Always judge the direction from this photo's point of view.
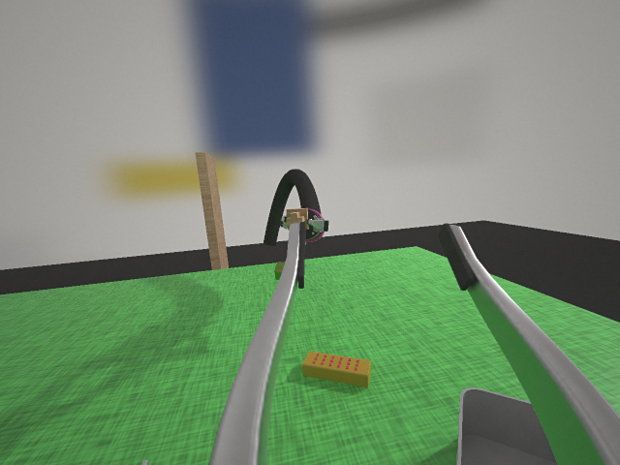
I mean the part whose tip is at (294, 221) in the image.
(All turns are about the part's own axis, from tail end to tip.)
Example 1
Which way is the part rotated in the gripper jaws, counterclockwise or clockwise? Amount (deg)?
8° counterclockwise
